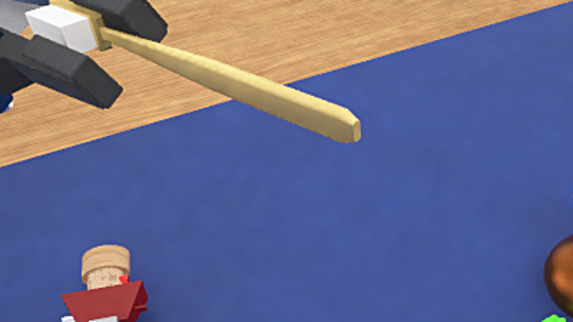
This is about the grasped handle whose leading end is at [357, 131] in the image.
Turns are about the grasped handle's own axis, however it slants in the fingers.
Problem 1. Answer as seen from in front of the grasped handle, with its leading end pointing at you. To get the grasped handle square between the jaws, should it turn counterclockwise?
yes
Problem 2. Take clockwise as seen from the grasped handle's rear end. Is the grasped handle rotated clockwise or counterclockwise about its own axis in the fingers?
counterclockwise
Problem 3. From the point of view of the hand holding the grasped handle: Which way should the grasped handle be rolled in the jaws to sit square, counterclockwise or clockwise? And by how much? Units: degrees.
clockwise, 29°
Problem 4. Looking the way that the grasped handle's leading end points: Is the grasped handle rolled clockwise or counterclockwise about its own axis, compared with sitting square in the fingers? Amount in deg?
counterclockwise, 29°
